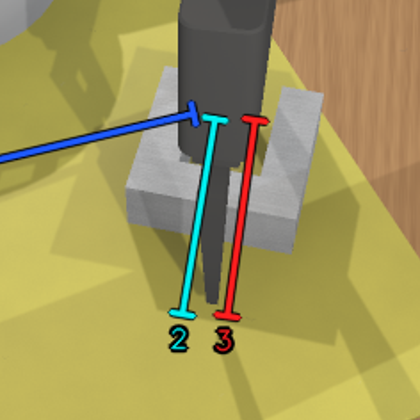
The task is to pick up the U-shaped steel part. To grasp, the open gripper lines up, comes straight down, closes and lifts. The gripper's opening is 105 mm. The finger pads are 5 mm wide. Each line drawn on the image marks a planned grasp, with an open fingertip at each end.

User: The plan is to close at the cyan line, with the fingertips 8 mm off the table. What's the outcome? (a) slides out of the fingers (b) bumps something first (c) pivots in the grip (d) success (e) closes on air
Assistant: d
